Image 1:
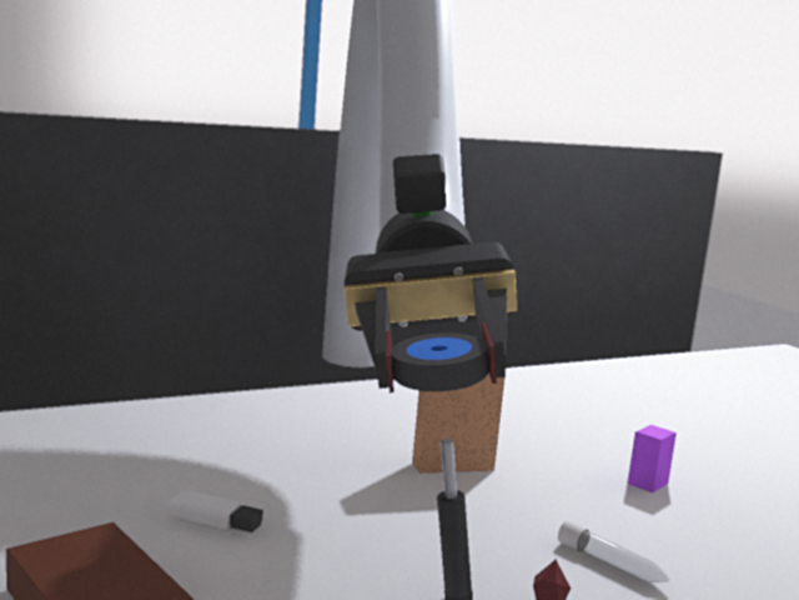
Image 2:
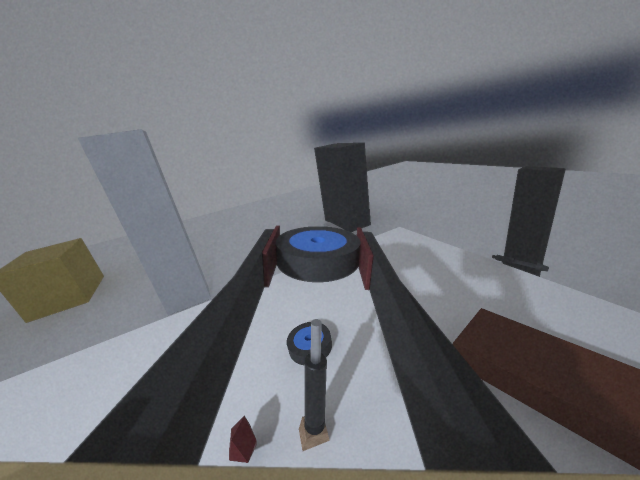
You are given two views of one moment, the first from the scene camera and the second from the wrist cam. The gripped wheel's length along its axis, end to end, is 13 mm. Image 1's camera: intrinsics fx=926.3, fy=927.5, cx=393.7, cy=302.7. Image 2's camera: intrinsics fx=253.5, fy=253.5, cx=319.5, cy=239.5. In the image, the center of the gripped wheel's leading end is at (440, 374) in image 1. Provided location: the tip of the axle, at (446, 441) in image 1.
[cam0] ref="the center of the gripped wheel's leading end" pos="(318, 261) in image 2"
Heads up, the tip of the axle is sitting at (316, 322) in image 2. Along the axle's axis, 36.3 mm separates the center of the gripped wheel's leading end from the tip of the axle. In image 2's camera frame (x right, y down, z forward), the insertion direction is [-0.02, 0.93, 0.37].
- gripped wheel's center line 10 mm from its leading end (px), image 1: (439, 354)
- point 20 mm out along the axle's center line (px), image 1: (443, 402)
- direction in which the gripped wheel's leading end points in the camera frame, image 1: [0.07, 0.96, 0.28]
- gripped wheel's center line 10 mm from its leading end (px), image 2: (318, 244)
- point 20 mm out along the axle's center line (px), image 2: (316, 293)
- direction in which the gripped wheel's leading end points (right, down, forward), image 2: [0.00, 0.93, 0.37]
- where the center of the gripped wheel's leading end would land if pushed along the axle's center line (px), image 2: (317, 316)
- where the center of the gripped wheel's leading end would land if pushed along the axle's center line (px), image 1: (446, 446)

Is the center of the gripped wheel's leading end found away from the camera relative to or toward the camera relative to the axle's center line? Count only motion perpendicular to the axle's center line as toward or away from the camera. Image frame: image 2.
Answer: away

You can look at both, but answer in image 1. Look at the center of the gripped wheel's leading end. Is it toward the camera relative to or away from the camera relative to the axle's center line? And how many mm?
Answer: toward, 6 mm
